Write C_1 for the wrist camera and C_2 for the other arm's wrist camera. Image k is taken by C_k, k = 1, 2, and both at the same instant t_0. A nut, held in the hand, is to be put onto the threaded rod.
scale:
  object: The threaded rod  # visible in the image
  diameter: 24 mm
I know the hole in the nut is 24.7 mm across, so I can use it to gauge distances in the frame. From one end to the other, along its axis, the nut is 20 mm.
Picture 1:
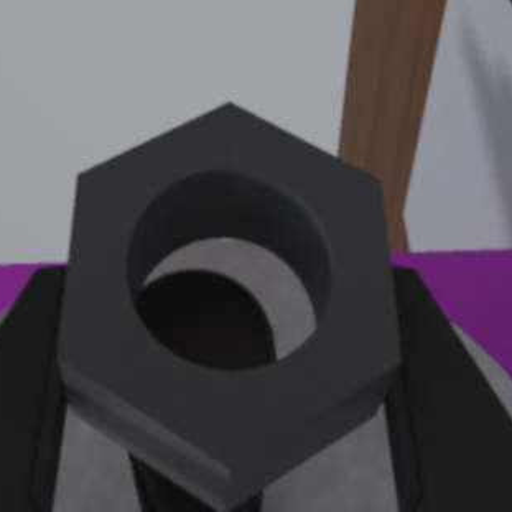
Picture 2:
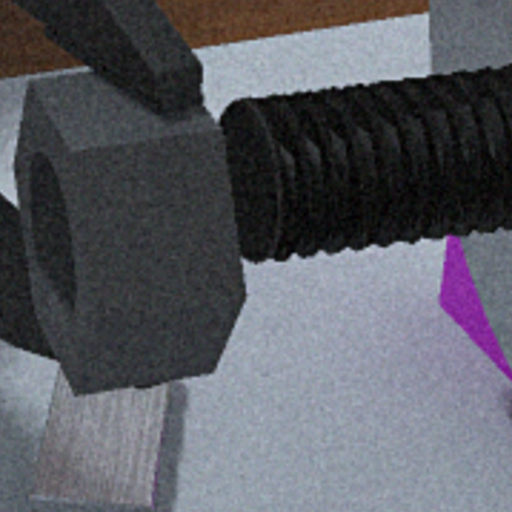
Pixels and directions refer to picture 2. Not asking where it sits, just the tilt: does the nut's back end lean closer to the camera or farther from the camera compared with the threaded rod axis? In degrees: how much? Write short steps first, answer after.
Leading end at [192, 216]
20 mm back along its center line: [54, 238]
If it were straight, that would be at [55, 234]
The difference has a component of 1.5 px farther from the camera
At about 1.84 px/mm, that's 1.5 / 1.84 = 0.8 mm
Its back end leans asin(0.8 / 20) = 2° that way, so its leading end points closer to the camera
So: 2 degrees farther
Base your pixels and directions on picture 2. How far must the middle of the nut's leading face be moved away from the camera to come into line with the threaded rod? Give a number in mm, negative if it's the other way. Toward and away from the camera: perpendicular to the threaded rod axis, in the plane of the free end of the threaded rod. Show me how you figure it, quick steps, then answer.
Picture 2: leading end at [192, 216], threaded rod at [240, 182]
Picture 1: leading end at [223, 326], threaded rod at [191, 346]
Let g be the gap along the axis, d the offset away from picture 2's camera, and s the offset downward in picture 2
s ≈ 3.8 mm
In picture 2 it looks 7.1 mm out along the axis: 0.94 g + 0.35 d = 7.1
In picture 1 it looks 2.1 mm out along the axis: 0.35 g - 0.85 d + 0.4 s = 2.1
Solving: g = 6.8 mm, d = 2.1 mm
So: -2.1
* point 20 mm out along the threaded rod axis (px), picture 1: [187, 284]
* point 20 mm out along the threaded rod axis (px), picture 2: [103, 200]
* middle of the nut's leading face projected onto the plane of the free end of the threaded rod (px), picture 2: [238, 210]
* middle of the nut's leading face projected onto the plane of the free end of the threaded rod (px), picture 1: [223, 345]
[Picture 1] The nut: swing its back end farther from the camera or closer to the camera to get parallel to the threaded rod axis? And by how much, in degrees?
1 degree farther
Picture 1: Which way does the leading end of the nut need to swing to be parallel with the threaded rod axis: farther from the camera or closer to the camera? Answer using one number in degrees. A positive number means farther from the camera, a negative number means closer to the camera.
-1
